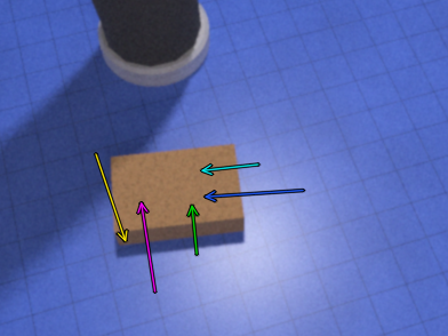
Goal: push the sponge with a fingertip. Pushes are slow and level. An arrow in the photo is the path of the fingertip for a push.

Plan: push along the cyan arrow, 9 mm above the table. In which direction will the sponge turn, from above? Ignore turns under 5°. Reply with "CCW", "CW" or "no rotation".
CCW
